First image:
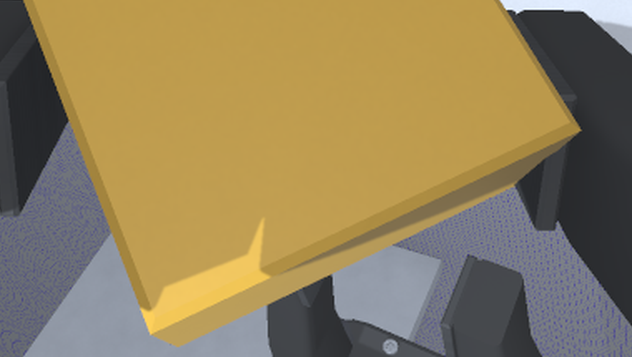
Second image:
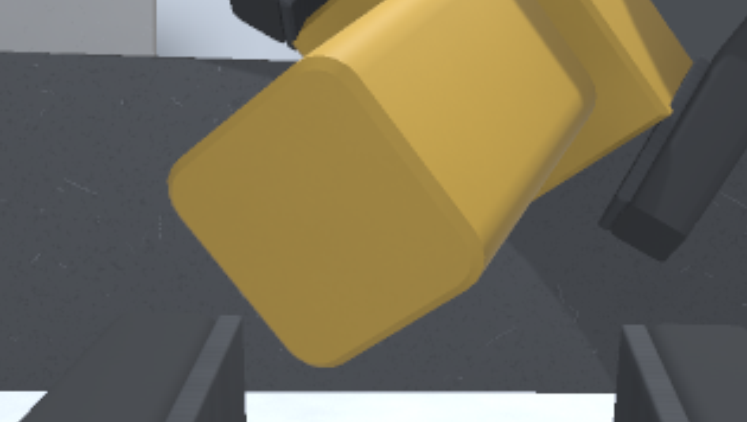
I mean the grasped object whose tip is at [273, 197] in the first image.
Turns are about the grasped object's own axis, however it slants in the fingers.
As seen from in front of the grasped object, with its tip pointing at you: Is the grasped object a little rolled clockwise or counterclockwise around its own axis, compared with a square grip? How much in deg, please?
26 deg clockwise

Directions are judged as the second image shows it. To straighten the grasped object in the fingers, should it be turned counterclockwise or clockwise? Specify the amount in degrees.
26 deg counterclockwise
